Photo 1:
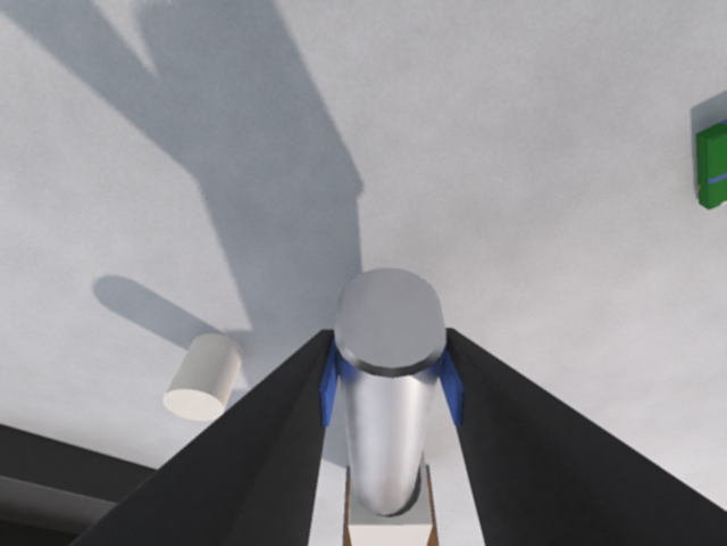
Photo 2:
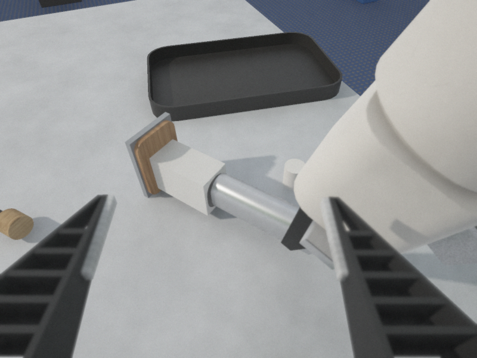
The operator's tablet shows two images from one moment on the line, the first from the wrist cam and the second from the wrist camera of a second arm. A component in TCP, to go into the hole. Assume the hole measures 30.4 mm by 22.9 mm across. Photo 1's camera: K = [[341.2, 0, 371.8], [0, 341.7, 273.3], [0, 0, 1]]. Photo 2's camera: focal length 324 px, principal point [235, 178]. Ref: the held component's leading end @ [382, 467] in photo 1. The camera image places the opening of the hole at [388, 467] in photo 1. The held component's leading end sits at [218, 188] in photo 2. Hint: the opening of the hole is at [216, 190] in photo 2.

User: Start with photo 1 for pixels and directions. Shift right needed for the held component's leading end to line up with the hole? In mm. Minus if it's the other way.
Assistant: 2.0

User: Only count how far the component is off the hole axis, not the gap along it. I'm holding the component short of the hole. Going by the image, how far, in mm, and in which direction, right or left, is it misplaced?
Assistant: 2.0 mm, left

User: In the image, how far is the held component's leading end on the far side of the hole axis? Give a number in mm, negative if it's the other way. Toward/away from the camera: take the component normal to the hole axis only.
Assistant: -0.5

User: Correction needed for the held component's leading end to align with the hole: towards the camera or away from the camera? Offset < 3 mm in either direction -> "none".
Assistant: none

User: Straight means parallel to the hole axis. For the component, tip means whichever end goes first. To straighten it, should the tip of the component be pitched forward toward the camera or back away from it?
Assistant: The tip should be pitched forward toward the camera.

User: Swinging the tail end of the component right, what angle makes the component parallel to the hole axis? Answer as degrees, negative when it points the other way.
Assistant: -1

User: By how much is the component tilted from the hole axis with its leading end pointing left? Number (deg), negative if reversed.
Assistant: 1
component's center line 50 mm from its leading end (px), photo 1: [385, 393]
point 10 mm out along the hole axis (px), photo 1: [388, 454]
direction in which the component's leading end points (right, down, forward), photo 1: [0.00, 0.76, 0.65]
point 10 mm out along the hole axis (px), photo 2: [227, 195]
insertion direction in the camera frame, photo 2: [-0.83, -0.40, 0.39]
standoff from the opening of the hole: 0.7 mm
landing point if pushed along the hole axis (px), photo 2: [218, 188]
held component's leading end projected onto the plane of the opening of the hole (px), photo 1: [382, 468]
